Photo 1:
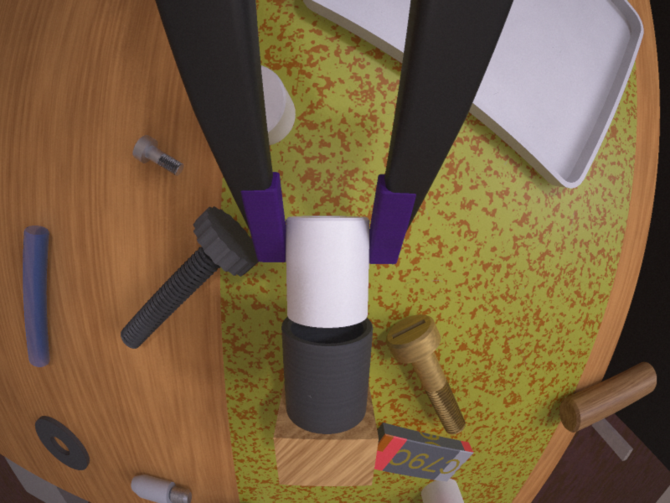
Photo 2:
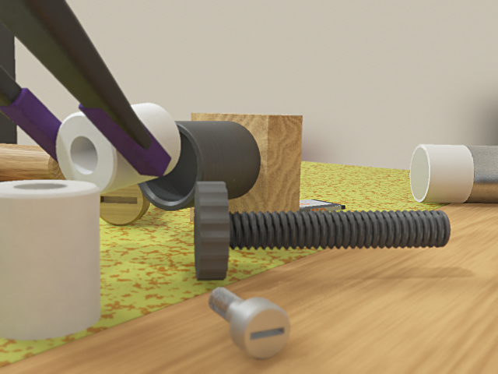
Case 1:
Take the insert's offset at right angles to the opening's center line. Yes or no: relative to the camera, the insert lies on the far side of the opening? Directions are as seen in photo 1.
No

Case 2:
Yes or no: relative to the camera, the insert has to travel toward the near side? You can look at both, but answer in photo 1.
No

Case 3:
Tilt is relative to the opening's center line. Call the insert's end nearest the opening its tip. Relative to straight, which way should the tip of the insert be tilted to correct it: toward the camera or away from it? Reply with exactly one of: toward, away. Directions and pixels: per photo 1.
away
